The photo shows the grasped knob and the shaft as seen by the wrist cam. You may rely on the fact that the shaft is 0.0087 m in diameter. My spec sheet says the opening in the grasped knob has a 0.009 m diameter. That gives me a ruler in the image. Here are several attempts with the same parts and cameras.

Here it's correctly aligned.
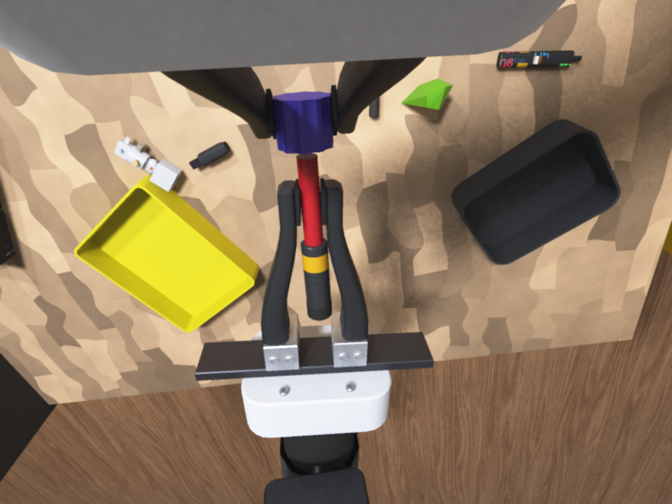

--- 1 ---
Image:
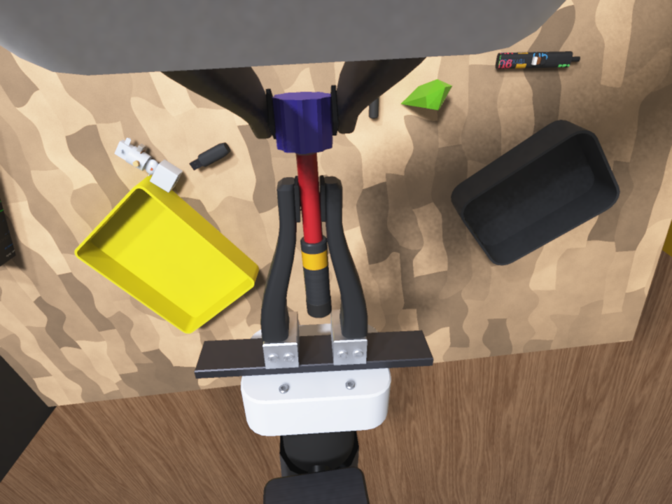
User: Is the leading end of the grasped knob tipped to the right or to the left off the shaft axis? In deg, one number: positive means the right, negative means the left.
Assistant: -1
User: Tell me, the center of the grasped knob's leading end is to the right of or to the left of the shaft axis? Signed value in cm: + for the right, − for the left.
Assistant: -0.02
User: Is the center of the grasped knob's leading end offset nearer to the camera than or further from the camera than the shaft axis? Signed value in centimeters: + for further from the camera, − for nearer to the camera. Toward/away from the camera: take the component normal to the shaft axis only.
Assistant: -0.16
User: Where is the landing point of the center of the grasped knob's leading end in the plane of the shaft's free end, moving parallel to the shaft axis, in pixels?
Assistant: [305, 153]

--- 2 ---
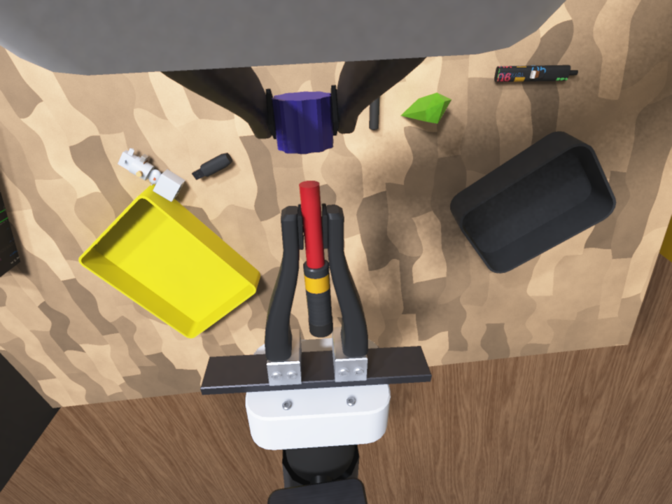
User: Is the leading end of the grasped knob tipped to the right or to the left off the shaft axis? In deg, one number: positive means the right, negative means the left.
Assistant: 0
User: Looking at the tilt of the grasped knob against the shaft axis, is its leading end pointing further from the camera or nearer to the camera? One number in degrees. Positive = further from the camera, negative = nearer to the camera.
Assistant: 0
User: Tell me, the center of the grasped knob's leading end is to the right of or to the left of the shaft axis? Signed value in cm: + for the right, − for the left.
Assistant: 0.00
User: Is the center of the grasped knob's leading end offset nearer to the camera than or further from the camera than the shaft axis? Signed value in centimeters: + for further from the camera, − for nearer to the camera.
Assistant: 0.00
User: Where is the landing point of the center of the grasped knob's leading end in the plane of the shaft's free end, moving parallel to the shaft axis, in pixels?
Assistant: [309, 184]
